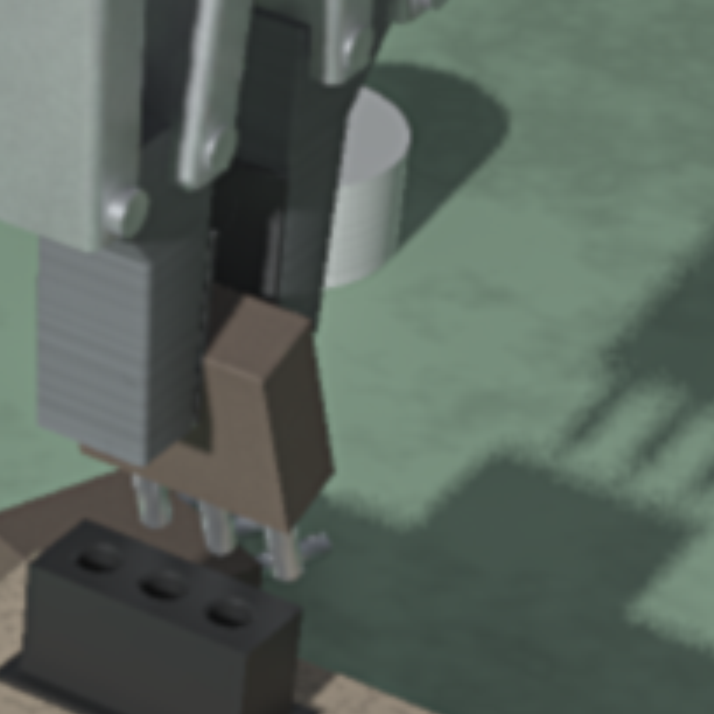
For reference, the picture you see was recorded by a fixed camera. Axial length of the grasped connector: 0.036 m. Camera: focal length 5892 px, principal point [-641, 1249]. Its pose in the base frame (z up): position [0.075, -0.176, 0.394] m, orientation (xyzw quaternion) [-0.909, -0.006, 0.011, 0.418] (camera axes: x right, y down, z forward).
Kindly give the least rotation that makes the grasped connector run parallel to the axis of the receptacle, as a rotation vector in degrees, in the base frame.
[-15, 13, 0]

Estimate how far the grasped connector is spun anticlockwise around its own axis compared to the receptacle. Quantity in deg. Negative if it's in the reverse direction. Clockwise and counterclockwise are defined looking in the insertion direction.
0
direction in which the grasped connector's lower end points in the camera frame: [0.24, 0.55, 0.80]

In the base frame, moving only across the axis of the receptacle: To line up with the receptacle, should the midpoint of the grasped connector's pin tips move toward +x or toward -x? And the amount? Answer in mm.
6.4 mm -x

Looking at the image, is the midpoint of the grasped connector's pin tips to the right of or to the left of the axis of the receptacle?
right

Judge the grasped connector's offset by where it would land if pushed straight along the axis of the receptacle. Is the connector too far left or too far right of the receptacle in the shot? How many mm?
Right, 5.4 mm
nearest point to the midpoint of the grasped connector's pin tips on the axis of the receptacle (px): [165, 578]
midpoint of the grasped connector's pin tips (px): [221, 542]

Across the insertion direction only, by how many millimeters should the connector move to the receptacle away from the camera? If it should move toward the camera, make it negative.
-7.5 mm
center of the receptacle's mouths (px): [164, 585]
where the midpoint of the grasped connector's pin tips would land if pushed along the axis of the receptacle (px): [221, 548]

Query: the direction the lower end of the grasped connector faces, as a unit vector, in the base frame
[0.22, 0.26, -0.94]

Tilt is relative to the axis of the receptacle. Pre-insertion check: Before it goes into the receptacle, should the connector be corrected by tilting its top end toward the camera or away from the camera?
Its top end should be tilted 17° away from the camera.

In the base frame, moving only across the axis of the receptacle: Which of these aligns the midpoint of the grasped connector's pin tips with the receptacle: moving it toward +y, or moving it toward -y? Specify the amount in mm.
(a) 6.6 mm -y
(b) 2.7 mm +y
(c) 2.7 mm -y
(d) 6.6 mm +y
a
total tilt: 20°
